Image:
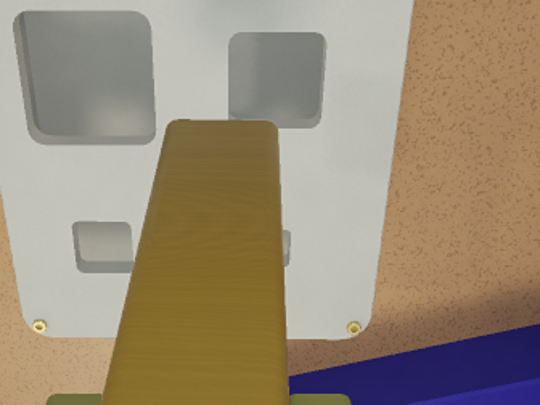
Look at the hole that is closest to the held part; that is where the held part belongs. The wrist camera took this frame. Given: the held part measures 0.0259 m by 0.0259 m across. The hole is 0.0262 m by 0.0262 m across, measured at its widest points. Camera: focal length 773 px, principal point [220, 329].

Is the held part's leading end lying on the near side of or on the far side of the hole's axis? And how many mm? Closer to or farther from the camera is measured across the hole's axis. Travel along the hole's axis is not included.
7.5 mm to the far side
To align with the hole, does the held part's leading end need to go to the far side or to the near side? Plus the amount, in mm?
7.5 mm to the near side
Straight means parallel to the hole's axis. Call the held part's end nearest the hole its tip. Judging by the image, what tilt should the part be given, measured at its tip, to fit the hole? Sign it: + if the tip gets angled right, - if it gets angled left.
-2.0°
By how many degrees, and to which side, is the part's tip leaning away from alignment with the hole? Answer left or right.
2.0 degrees, right
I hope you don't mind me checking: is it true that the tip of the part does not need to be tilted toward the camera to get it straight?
Yes
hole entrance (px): [276, 82]
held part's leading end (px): [221, 172]
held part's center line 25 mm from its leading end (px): [217, 226]
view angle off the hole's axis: 17.3 degrees
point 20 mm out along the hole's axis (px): [279, 106]
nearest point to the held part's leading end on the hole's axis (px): [284, 137]
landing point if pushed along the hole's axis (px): [223, 112]
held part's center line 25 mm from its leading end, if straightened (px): [220, 220]
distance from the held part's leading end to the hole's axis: 16.7 mm
